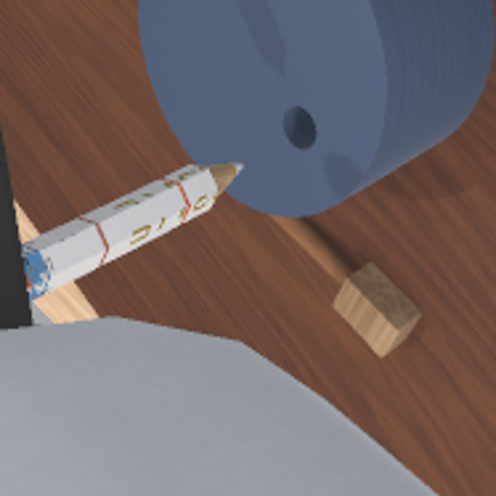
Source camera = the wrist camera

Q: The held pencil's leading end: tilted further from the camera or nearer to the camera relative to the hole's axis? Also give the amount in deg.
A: Further, 6°

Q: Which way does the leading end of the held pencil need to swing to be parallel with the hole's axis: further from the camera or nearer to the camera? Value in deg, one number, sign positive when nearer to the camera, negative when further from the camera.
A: +6

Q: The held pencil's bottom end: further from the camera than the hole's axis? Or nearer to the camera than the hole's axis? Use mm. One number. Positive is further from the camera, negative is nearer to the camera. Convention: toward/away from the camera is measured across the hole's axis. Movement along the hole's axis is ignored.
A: -3.2

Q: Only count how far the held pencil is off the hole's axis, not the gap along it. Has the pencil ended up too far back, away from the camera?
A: No
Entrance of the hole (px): (299, 128)
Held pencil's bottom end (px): (241, 165)
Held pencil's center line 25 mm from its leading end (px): (152, 210)
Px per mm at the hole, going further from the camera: 3.5
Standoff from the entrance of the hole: 21.5 mm
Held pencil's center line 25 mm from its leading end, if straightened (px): (143, 212)
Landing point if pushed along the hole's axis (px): (312, 129)
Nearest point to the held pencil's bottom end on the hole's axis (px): (228, 162)
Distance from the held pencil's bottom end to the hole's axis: 3.5 mm
